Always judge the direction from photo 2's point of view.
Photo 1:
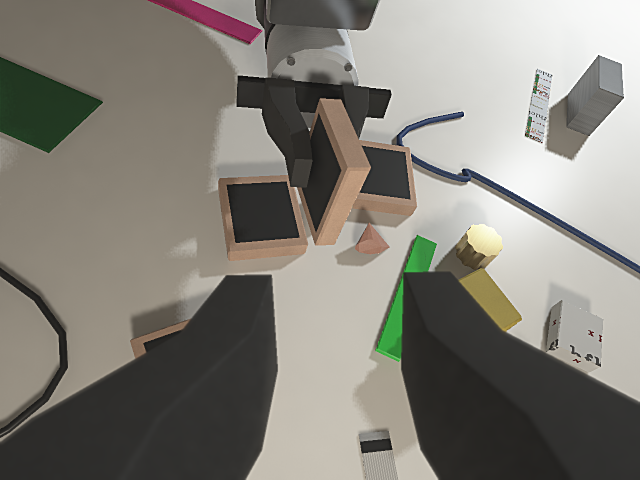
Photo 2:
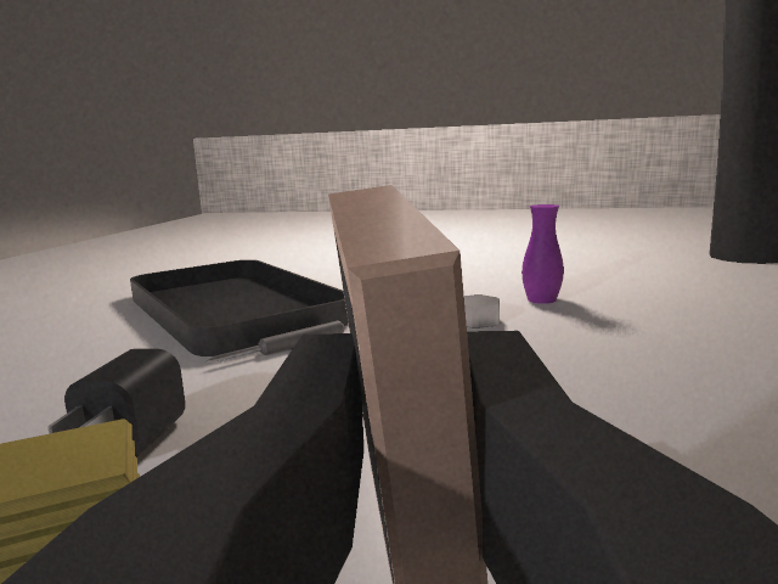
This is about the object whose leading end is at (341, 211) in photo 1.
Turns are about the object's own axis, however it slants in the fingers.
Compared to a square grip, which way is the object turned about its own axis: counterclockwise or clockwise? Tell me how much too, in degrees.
5.3° counterclockwise
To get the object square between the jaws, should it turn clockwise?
Yes
